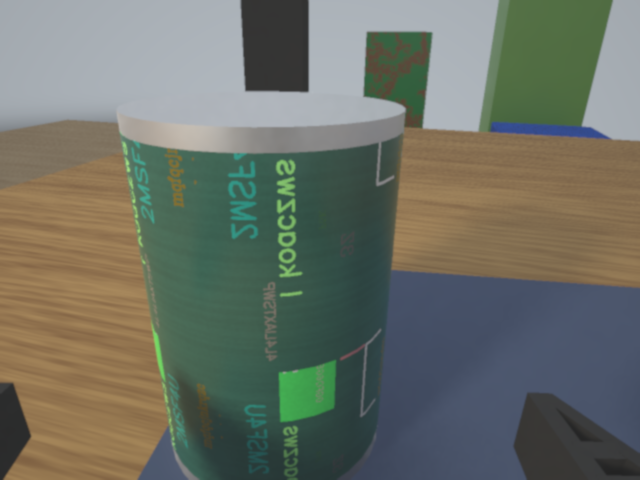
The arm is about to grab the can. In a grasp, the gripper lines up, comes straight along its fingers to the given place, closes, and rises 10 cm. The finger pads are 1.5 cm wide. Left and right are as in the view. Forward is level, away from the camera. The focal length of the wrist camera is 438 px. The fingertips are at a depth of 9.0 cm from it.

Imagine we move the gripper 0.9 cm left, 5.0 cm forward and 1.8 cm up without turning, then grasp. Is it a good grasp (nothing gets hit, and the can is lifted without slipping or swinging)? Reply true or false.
true
